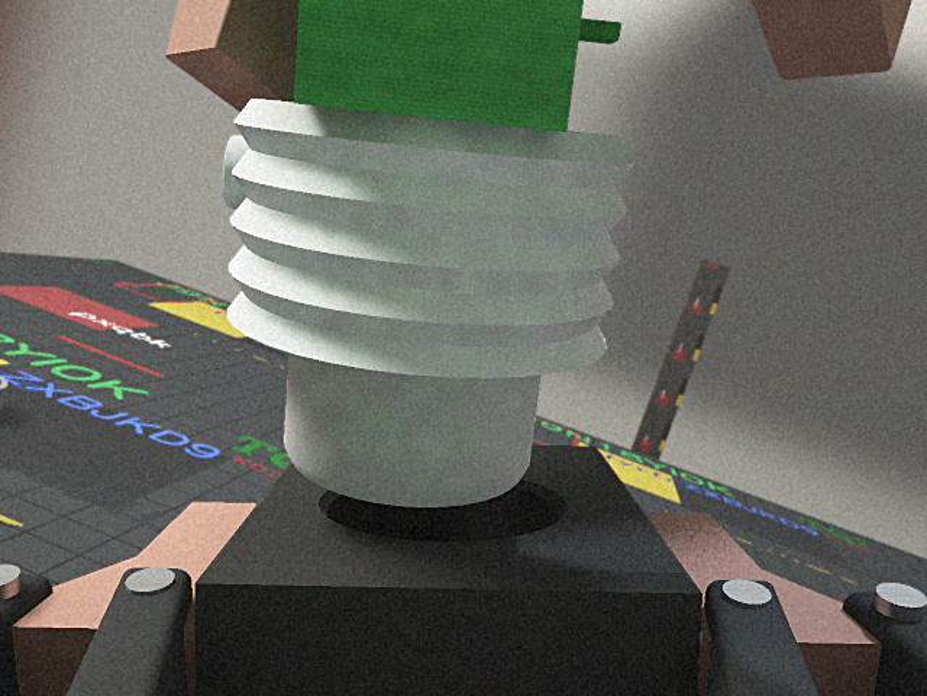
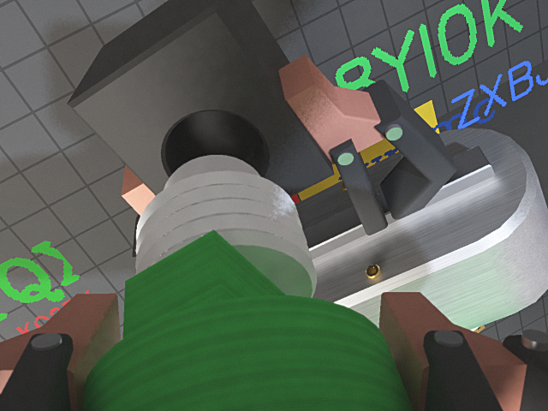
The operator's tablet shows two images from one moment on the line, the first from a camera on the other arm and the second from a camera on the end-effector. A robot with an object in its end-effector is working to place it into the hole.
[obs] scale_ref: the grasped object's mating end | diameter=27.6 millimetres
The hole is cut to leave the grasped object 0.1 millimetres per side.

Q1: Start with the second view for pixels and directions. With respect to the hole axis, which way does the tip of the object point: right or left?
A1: left
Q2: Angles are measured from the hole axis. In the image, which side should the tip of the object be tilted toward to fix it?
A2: Right
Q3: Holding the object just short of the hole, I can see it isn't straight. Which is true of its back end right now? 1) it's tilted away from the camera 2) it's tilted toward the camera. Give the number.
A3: 1
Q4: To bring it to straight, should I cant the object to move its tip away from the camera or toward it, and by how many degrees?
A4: Tip away from the camera, 4°
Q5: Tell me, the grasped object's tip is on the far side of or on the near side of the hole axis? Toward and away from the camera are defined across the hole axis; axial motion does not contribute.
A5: far side
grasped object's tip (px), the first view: [407, 456]
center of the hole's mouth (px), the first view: [443, 500]
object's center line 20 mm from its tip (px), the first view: [423, 282]
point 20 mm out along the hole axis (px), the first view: [447, 335]
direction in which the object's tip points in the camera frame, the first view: [-0.10, 0.96, 0.25]
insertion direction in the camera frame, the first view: [-0.02, 0.99, 0.10]
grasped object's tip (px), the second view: [214, 193]
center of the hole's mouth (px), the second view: [215, 158]
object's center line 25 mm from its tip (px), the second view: [223, 262]
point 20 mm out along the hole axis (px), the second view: [211, 202]
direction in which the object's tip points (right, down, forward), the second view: [-0.17, -0.66, 0.73]
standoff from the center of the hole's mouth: 6.8 mm
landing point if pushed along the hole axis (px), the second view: [215, 179]
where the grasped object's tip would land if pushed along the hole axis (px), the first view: [406, 514]
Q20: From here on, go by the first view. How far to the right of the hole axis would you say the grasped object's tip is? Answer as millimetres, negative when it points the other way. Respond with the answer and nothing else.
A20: -4.3
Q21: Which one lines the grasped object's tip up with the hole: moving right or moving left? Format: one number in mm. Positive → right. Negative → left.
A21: 4.3
